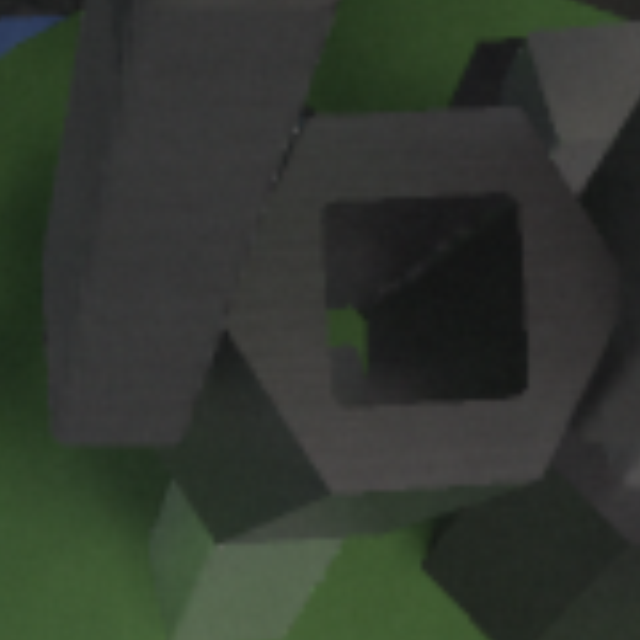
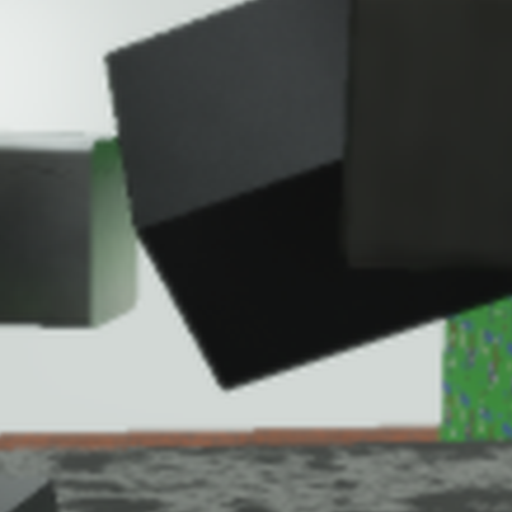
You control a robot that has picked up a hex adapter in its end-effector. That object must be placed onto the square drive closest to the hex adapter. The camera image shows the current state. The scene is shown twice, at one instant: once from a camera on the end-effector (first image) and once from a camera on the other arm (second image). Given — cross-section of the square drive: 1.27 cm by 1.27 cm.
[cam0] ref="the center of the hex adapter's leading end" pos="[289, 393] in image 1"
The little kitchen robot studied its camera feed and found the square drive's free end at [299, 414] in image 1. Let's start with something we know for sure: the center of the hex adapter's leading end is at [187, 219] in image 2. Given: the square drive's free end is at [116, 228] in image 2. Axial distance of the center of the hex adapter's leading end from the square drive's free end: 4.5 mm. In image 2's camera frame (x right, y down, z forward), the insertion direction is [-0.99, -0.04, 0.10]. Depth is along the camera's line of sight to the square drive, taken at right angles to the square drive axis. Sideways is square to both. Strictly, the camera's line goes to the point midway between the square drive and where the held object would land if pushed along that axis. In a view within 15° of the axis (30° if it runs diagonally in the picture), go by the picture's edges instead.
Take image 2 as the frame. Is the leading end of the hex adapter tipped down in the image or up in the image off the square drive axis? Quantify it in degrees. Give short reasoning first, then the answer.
Leading end at [187, 219]
10 mm back along its center line: [319, 172]
If it were straight, that would be at [328, 224]
The difference has a component of 51.0 px up in the image
At about 14.4 px/mm, that's 51.0 / 14.4 = 3.5 mm
Its rear end leans asin(3.5 / 10) = 20° that way, so its leading end points down in the image
Answer: down, 20°

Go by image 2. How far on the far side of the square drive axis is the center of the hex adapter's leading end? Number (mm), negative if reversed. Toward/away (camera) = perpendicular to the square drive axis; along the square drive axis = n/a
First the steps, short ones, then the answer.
Image 2: leading end at [187, 219], square drive at [116, 228]
Image 1: leading end at [289, 393], square drive at [299, 414]
Let g be the gap along the axis, d the offset away from image 2's camera, and s the offset downward in image 2
s ≈ -0.8 mm
In image 2 it looks 4.9 mm out along the axis: 0.97 g + 0.25 d = 4.9
In image 1 it looks -1.5 mm across the axis (right is positive): -0.88 d - 0.47 s = -1.5
Solving: g = 4.5 mm, d = 2.1 mm
Answer: 2.1

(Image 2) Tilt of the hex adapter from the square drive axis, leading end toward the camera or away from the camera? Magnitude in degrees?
away, 4°

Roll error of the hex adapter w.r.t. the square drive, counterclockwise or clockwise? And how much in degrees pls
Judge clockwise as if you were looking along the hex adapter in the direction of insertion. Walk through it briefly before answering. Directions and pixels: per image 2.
Across its leading end, its midline runs from [130, 57] to [243, 378]
Matched to the square drive, that would run from [129, 57] to [244, 377]
So it's rolled about 2° clockwise
Answer: clockwise, 2°
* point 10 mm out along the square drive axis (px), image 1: [333, 343]
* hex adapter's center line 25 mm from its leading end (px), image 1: [420, 304]
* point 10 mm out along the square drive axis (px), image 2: [258, 233]
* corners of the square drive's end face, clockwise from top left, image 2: [92, 140], [139, 133], [137, 307], [91, 332]
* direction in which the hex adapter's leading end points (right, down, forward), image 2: [-0.93, 0.31, 0.17]
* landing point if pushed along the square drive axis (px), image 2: [124, 216]
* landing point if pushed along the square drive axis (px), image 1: [275, 424]

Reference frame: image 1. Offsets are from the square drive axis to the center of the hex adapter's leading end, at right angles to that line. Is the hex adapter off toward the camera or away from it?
toward

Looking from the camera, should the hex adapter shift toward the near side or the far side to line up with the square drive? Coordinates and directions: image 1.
Far side
